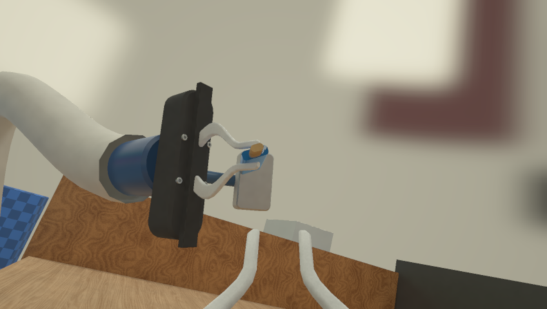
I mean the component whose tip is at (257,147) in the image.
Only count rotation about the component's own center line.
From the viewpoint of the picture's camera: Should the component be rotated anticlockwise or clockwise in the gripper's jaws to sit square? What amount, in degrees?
22° clockwise
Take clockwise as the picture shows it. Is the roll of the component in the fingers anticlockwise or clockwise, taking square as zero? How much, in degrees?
22° anticlockwise
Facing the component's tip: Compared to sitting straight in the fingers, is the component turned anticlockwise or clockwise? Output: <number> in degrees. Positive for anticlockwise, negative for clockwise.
22
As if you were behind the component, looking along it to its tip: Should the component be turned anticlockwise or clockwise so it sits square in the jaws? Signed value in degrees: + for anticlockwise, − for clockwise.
22
